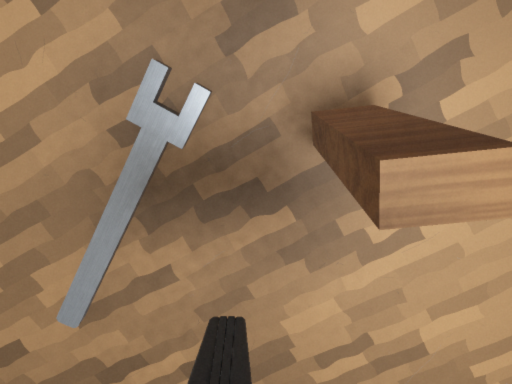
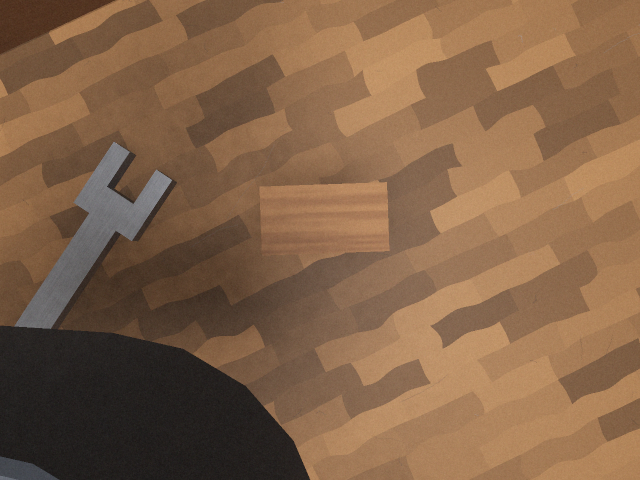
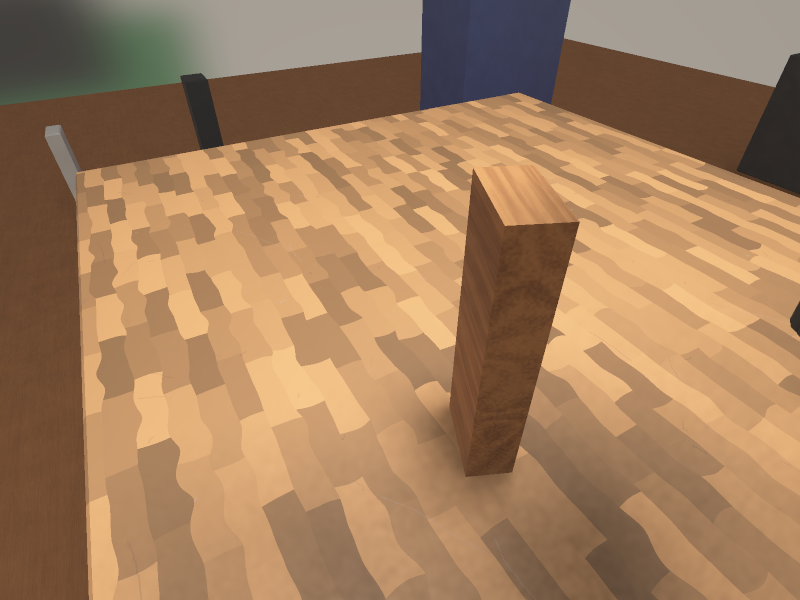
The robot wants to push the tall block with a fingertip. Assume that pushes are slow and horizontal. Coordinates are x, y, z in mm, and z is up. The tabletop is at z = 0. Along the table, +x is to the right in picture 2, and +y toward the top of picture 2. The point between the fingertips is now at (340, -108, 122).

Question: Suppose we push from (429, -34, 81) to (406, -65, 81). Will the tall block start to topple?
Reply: Yes.
